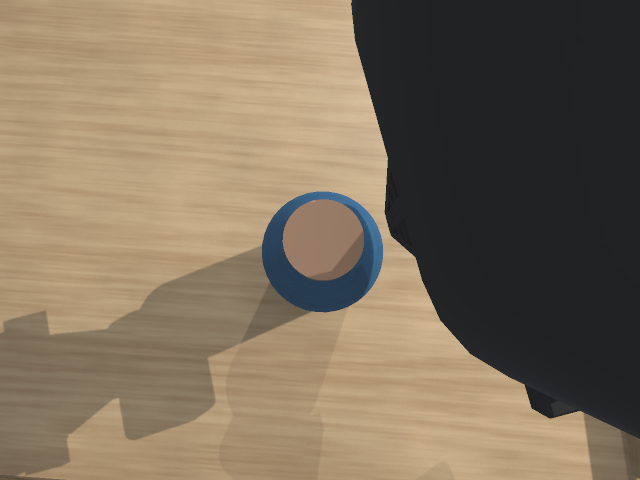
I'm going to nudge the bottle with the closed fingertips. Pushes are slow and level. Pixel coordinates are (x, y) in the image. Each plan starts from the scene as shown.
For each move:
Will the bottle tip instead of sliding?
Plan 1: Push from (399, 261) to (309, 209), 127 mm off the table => Yes
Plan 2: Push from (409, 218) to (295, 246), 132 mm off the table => Yes
